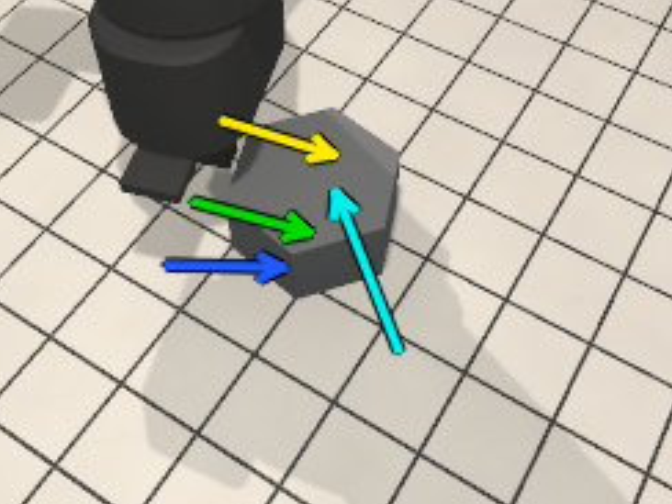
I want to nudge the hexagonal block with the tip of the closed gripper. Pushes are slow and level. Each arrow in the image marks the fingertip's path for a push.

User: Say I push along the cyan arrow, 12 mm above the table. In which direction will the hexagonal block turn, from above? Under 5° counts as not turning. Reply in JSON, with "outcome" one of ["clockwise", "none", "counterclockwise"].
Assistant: {"outcome": "counterclockwise"}
